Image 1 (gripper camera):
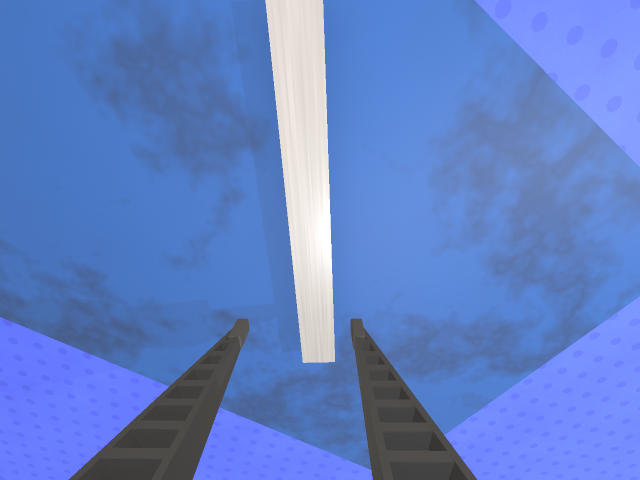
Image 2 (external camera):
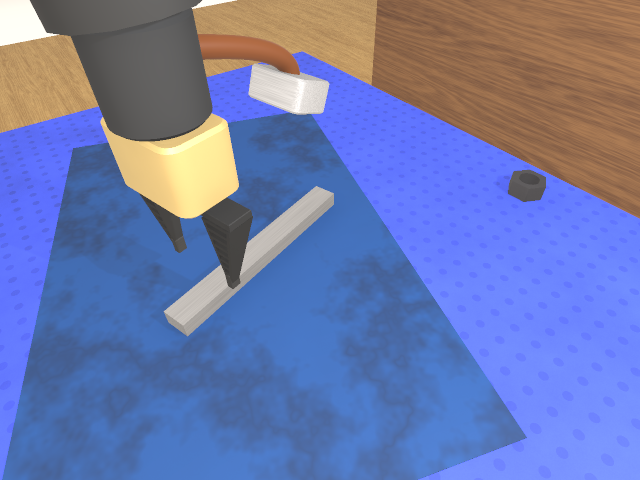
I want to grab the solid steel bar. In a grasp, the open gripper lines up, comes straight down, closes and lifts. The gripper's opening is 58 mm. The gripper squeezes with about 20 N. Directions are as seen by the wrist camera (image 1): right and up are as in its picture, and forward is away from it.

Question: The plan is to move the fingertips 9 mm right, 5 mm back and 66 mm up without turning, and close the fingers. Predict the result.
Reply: It's held firmly, and lifts cleanly.

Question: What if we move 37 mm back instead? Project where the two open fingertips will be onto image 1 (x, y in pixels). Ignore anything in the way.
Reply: [220, 357] and [362, 358]
